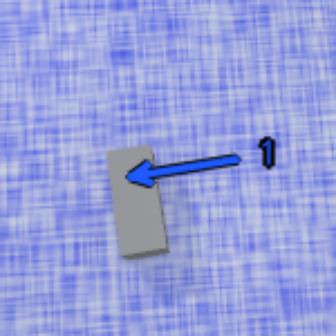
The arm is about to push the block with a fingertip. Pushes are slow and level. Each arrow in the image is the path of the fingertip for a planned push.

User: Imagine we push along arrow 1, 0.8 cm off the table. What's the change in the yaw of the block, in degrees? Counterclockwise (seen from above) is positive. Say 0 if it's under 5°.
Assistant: 35

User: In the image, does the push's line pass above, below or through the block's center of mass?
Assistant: Above it

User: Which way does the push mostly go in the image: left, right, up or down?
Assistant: left
